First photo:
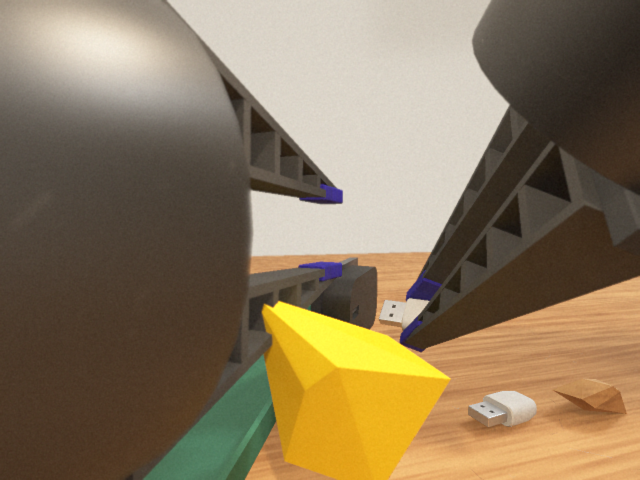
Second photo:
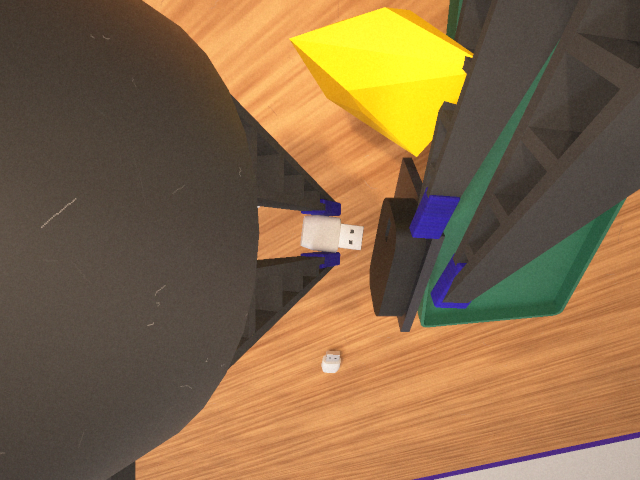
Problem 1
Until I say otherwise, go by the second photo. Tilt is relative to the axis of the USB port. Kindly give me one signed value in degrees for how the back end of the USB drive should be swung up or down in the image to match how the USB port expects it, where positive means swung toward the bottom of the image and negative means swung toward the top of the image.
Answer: +6°
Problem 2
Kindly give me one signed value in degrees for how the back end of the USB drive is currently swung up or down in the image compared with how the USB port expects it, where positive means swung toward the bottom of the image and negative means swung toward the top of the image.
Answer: -6°
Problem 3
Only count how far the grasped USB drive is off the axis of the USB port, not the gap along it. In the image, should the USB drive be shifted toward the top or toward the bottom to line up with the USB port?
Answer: Toward the top
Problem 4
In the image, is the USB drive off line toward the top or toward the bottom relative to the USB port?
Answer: Toward the bottom
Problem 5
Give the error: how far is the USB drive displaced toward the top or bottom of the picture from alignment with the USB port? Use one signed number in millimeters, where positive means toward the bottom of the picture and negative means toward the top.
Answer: +4.2 mm
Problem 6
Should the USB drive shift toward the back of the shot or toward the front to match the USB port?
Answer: Toward the front
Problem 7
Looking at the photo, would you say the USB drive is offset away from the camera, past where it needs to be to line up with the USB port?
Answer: Yes
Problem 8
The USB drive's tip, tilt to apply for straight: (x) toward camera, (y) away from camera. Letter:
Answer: x
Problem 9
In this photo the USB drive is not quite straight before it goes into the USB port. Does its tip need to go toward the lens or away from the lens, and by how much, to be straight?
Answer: Toward the lens, 5°
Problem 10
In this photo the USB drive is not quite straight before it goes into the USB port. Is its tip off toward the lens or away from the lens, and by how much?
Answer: Away from the lens, 5°
